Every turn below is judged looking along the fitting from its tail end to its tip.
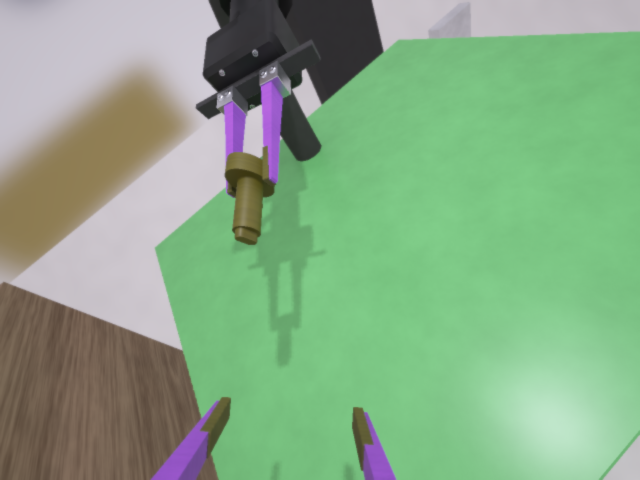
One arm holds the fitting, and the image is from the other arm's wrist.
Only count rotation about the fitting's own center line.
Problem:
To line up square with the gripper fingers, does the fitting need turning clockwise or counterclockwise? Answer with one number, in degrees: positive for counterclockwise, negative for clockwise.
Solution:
+14
